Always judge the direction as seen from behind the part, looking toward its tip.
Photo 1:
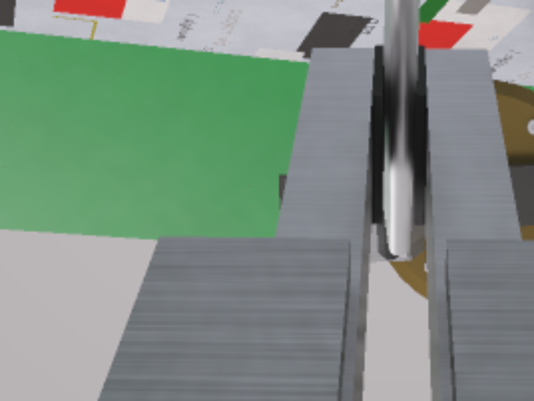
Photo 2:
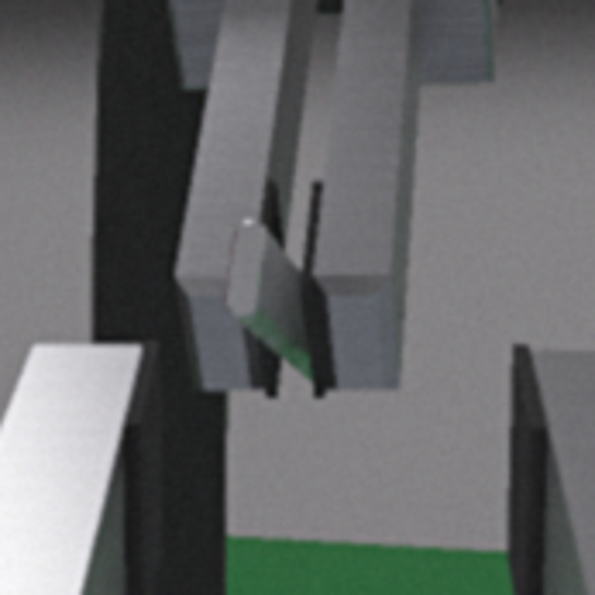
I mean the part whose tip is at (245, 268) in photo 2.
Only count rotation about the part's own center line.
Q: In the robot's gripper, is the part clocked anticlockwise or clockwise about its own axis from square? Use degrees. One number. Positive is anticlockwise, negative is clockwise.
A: 7.4
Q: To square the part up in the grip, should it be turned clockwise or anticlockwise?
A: Clockwise
